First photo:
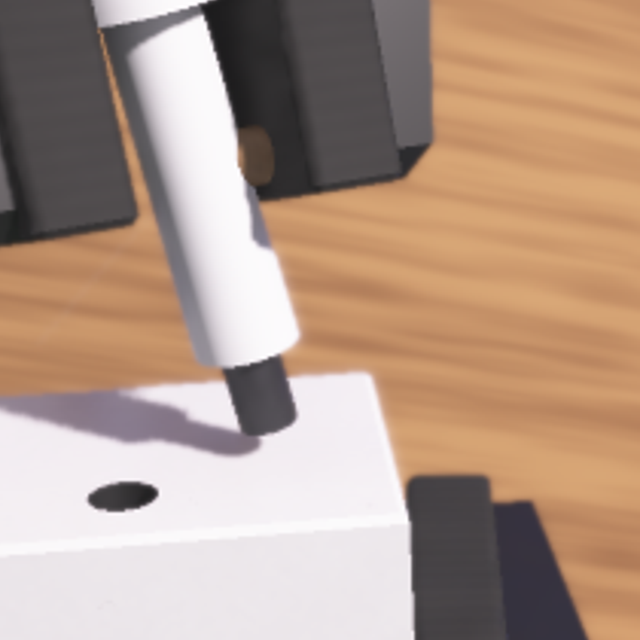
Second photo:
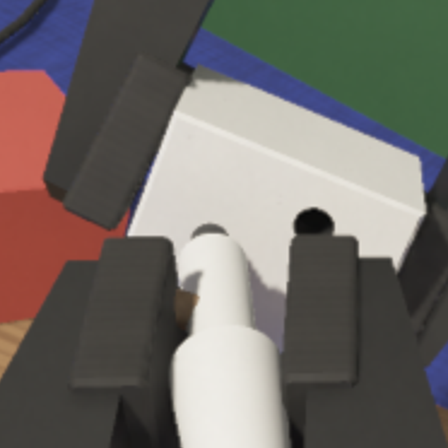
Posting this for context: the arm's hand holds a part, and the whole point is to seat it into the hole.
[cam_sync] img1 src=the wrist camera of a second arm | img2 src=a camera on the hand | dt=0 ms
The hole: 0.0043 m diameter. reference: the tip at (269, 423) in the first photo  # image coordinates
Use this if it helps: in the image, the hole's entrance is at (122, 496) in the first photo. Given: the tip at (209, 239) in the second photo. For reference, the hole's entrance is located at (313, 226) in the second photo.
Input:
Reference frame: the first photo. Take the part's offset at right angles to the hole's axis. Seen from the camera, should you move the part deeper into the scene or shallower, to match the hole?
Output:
Shallower

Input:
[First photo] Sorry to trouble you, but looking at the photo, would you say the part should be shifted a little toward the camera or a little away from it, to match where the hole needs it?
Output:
toward

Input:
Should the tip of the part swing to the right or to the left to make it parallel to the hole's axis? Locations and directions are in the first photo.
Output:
left

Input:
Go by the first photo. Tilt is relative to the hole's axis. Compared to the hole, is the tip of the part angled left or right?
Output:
Right.

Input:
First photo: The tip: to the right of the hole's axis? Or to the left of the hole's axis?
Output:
right

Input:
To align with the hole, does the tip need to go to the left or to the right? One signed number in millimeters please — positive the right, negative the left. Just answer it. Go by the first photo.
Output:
-9.8
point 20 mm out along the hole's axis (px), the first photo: (77, 176)
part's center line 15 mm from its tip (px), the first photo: (204, 200)
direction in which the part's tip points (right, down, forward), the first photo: [0.19, 0.84, 0.51]
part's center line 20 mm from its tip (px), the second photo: (222, 337)
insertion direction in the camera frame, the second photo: [-0.10, -0.43, 0.90]
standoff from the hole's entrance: 2.3 mm
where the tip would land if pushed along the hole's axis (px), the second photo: (212, 231)
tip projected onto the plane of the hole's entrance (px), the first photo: (272, 455)

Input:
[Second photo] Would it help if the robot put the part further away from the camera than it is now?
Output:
No

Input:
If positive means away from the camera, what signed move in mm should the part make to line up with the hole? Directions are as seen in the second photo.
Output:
-3.0 mm
